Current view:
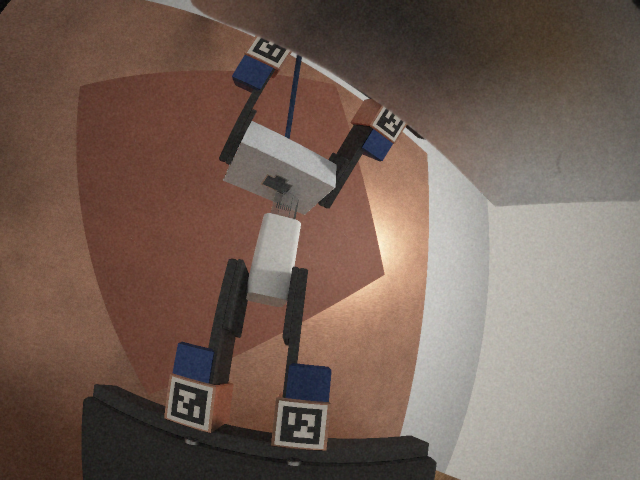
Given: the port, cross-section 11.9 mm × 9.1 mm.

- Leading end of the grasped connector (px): (286,199)
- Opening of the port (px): (276,184)
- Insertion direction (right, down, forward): [0.07, -0.88, 0.47]
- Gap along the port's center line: 1.4 mm
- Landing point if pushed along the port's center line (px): (286,197)
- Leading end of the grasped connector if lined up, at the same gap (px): (275,187)
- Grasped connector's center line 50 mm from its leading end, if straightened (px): (269,298)
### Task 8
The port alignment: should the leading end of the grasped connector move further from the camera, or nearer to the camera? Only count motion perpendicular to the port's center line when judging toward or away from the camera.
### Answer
Nearer
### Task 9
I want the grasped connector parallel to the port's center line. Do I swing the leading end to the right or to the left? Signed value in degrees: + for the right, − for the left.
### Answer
-1.3
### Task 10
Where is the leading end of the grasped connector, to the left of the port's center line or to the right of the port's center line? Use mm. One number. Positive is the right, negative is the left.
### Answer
6.0
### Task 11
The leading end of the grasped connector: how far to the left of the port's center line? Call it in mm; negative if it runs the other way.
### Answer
-6.0
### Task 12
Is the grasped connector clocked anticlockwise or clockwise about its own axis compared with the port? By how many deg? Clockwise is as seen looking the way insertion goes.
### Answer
Anticlockwise, 14.6°
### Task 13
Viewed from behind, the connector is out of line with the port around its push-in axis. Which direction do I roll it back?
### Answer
Clockwise
